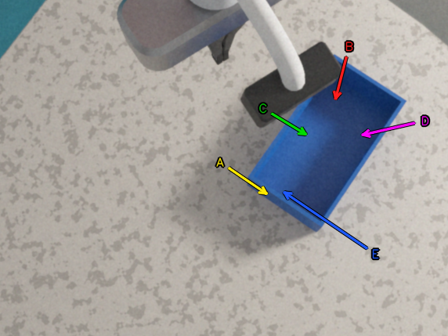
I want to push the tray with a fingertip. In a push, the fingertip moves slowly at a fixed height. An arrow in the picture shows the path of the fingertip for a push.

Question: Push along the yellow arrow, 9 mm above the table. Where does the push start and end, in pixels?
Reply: From (229, 168) to (266, 193)

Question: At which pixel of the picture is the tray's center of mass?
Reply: (324, 145)

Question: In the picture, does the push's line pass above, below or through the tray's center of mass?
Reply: Below it

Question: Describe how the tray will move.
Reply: It slides, and turns counterclockwise by about 15° (seen from above).
